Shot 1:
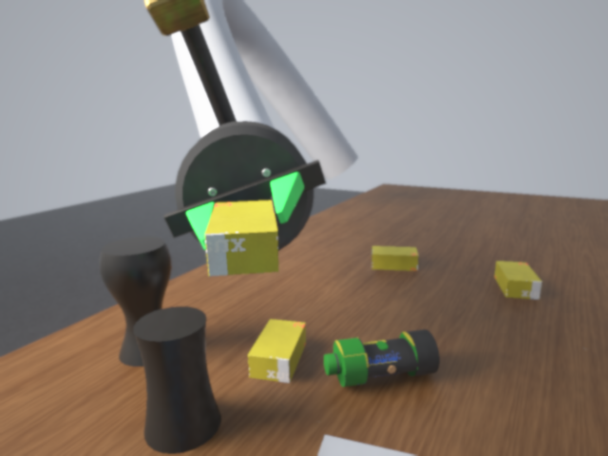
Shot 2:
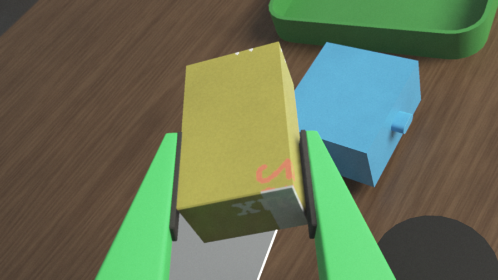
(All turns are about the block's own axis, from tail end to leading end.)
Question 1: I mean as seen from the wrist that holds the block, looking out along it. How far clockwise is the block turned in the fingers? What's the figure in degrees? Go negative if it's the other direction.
-18
